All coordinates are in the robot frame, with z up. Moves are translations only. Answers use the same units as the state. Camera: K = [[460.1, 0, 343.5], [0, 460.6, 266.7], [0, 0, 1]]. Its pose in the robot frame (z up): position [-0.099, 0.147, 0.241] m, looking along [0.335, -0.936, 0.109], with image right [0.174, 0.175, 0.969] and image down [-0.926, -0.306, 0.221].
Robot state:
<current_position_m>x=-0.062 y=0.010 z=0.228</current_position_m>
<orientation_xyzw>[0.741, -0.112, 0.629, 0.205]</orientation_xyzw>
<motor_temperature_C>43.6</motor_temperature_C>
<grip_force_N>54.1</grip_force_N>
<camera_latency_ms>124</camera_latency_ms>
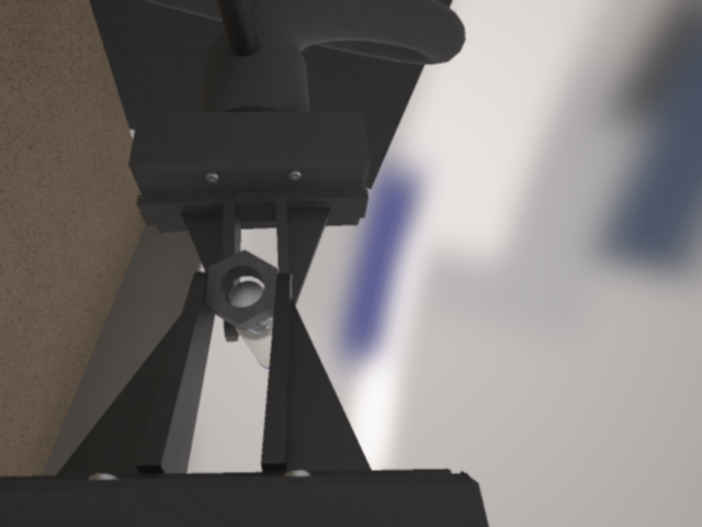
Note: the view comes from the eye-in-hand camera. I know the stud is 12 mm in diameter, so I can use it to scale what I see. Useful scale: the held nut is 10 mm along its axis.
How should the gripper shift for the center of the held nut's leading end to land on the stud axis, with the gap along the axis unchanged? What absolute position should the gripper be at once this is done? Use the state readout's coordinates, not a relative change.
x=-0.062 y=0.010 z=0.228
